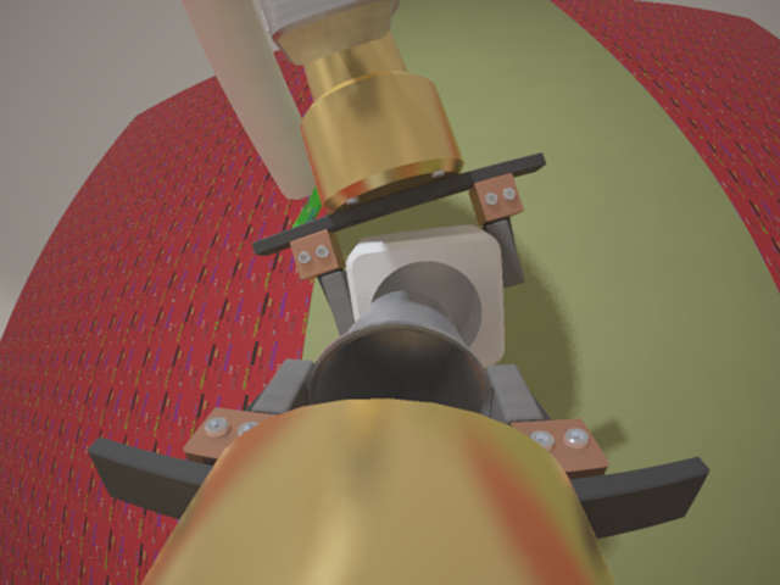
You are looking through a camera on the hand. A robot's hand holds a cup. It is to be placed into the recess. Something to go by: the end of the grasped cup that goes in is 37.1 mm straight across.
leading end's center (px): (405, 337)
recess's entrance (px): (426, 316)
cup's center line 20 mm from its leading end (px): (403, 361)
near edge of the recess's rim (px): (421, 261)
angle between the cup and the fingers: 1 degree
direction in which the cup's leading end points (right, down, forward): [0.07, -0.28, 0.96]
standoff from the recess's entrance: 3 mm
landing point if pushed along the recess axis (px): (405, 334)
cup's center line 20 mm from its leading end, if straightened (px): (406, 361)
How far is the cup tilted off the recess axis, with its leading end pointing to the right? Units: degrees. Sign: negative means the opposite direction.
3
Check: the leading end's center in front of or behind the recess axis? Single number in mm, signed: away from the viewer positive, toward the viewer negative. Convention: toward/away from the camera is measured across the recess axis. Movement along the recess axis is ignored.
6
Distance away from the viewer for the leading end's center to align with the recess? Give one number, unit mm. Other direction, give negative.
-6
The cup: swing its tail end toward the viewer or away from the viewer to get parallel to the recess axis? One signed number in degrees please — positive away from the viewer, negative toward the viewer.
0
